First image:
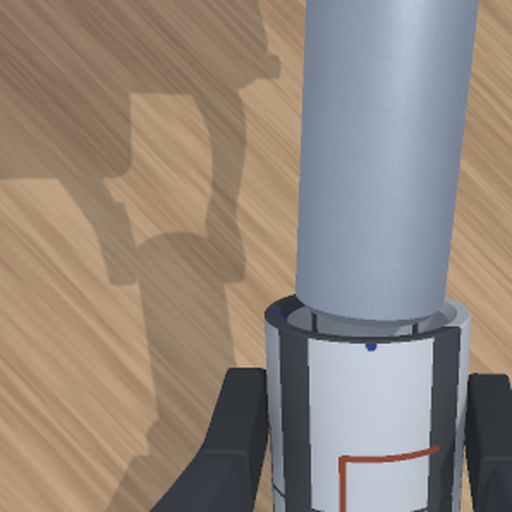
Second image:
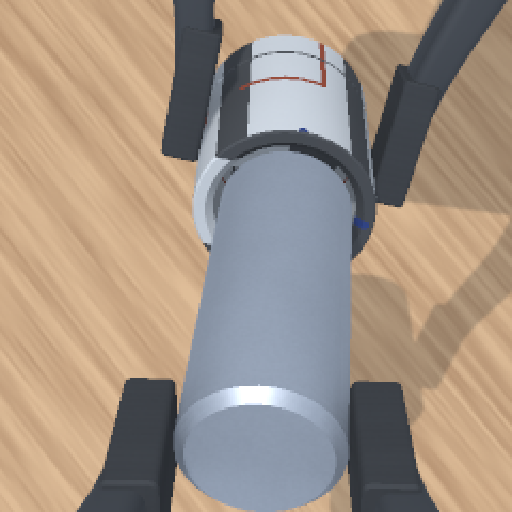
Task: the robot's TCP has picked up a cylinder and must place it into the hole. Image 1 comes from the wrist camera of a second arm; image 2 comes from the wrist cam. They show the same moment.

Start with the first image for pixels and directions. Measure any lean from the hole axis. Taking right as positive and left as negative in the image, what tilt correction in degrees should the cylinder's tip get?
3.8°

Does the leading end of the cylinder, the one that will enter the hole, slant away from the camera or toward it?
away

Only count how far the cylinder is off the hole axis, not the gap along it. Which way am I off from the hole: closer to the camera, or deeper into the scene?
Closer to the camera.
